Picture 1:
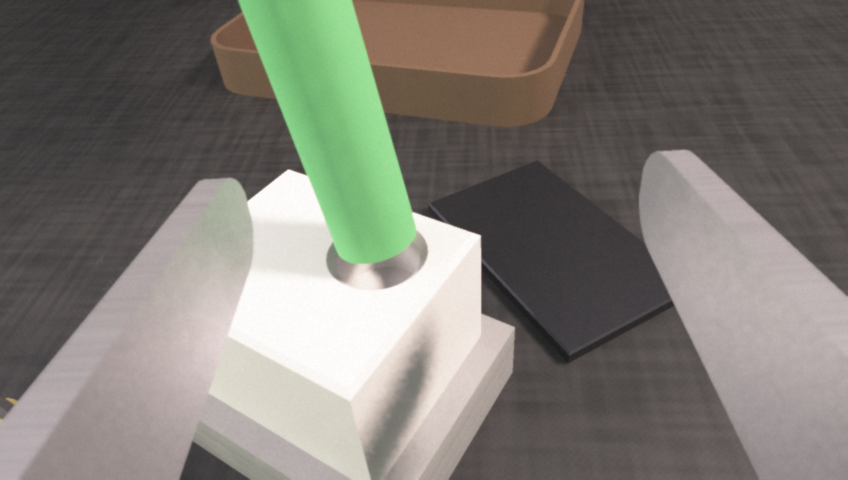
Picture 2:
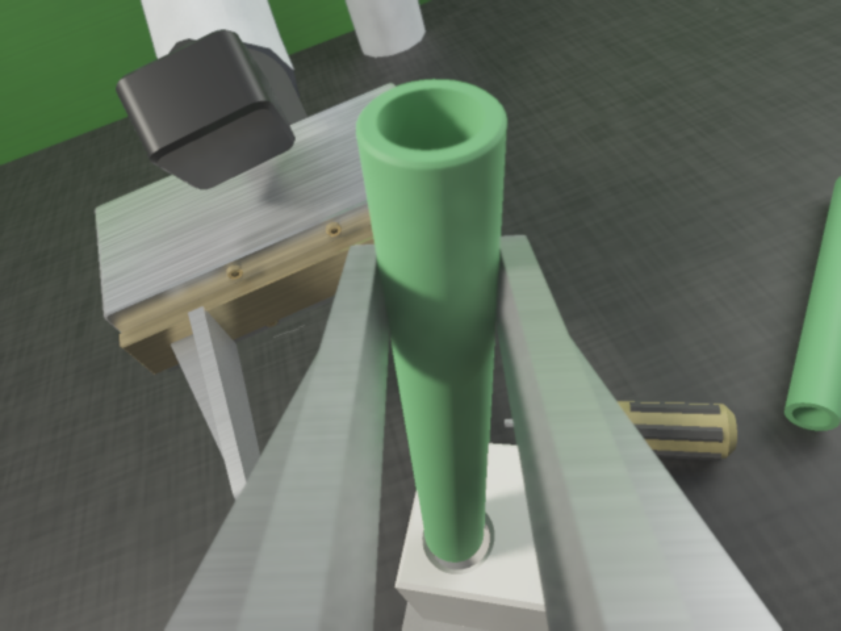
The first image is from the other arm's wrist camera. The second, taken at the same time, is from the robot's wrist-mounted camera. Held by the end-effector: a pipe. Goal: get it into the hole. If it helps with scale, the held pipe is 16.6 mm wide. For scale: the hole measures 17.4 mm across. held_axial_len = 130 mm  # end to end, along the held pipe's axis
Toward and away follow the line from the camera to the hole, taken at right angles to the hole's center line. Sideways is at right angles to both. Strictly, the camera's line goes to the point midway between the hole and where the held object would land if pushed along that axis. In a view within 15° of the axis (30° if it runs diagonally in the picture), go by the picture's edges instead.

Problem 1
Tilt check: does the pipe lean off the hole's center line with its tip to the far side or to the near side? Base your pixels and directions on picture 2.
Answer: far side
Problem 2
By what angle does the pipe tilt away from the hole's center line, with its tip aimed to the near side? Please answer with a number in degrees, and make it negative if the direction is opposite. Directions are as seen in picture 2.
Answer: -6
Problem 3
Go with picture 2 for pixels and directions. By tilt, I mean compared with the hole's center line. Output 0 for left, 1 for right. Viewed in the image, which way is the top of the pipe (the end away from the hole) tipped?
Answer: 1
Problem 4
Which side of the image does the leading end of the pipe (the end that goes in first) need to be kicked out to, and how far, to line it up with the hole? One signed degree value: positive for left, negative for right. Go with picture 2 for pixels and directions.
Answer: -8°
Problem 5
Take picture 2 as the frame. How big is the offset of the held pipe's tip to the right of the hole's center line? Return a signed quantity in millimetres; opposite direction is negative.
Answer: -0.4
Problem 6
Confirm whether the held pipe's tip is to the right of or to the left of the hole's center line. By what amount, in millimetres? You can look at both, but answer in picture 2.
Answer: 0.4 mm left
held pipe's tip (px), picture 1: [376, 237]
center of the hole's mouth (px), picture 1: [377, 253]
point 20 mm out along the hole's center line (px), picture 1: [364, 173]
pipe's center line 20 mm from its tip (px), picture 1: [346, 150]
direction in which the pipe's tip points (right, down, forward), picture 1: [0.22, 0.79, 0.58]
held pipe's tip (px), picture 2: [454, 531]
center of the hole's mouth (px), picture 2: [458, 536]
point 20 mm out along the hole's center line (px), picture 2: [442, 507]
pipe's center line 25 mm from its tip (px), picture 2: [452, 496]
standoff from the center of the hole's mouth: 4.2 mm
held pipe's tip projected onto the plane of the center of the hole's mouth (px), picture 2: [457, 537]
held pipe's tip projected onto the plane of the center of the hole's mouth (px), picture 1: [378, 252]
